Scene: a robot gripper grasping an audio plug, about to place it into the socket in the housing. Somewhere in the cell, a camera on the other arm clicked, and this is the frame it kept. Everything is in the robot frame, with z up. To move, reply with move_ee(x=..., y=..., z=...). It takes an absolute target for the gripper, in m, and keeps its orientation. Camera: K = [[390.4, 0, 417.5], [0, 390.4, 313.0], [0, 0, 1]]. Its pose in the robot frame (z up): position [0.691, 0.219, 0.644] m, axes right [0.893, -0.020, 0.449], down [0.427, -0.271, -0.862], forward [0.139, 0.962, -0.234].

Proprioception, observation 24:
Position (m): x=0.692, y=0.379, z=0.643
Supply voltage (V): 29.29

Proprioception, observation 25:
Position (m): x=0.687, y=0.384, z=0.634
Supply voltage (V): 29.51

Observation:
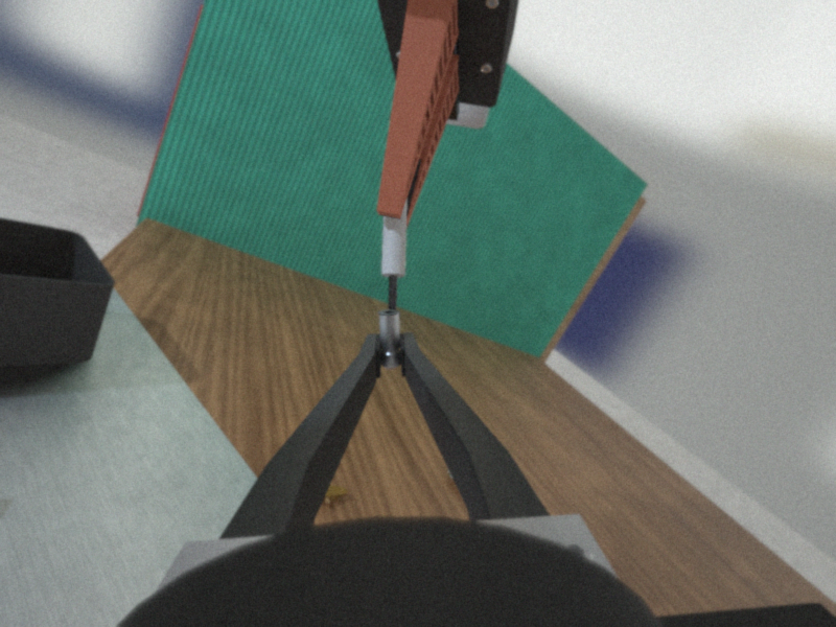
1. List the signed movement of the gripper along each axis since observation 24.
x=-0.005, y=0.005, z=-0.009
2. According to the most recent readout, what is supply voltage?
29.51 V
